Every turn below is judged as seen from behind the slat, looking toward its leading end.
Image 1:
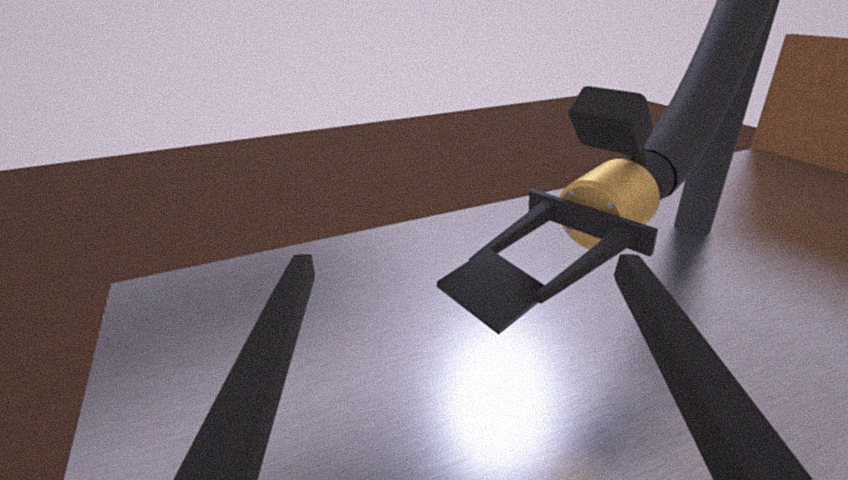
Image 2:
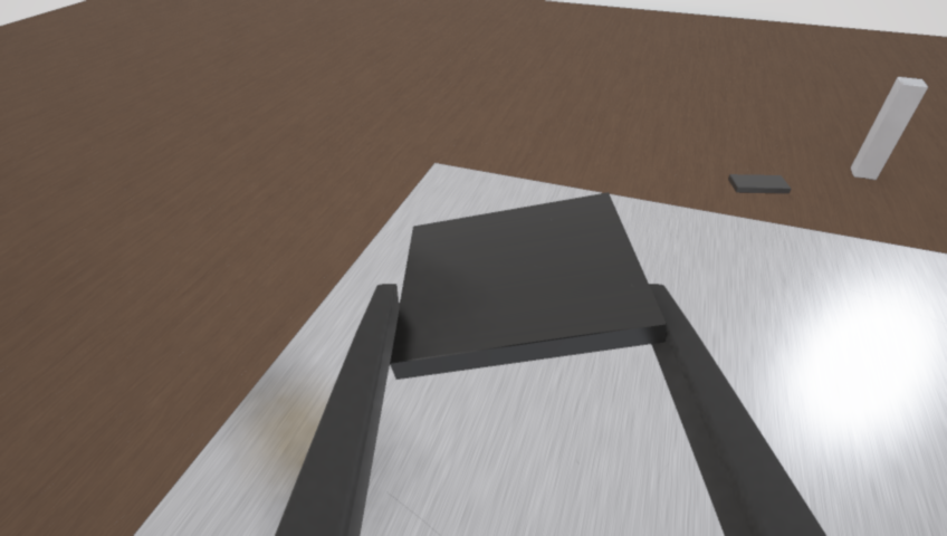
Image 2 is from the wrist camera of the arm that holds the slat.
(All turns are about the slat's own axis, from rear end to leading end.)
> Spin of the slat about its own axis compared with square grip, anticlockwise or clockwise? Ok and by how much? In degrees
11 degrees anticlockwise

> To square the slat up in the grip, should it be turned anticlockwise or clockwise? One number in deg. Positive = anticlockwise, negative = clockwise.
-11

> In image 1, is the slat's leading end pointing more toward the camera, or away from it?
toward
